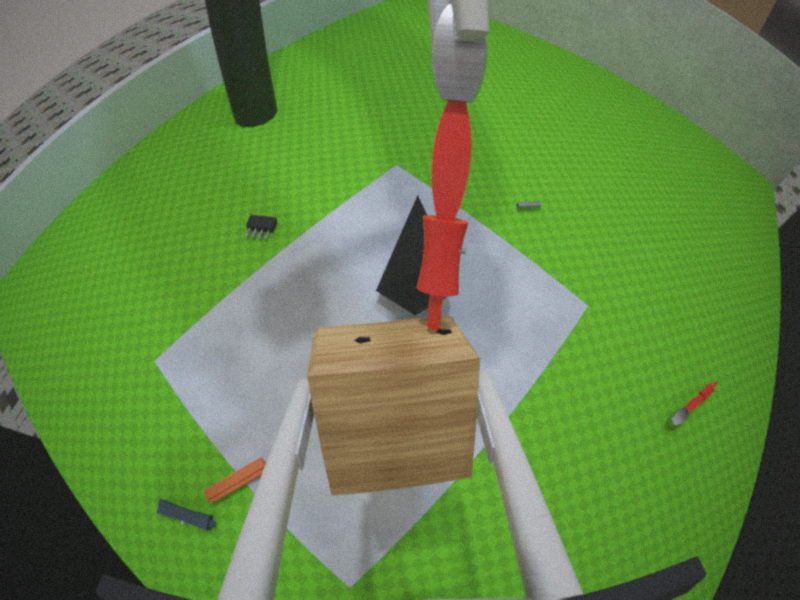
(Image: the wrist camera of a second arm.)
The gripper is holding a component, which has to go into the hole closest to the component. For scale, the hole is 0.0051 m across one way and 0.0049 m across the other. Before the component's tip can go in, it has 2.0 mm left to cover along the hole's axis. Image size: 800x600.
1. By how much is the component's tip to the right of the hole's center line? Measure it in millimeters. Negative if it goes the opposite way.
-3
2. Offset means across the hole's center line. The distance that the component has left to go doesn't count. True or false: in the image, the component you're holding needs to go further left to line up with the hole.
False
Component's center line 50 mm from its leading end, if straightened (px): x=429, y=163
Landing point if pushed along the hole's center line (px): x=433, y=333
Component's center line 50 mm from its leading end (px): x=451, y=165
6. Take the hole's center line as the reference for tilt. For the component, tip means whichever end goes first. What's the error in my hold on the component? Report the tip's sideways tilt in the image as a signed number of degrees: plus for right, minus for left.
-7°
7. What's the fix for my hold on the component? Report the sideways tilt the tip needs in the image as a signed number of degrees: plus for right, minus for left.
7°
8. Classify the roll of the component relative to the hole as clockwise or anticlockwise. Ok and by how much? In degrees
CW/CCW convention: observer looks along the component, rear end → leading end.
Hard to tell from this view: probably between 44 degrees clockwise and 10 degrees clockwise. I'd look again from closer, or from another side.
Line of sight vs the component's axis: 61 degrees
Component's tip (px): x=433, y=327
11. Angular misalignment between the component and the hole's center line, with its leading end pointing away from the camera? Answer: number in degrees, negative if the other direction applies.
+5
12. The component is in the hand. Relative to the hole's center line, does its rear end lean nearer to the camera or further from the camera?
Nearer
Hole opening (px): x=444, y=331
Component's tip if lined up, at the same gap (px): x=444, y=325
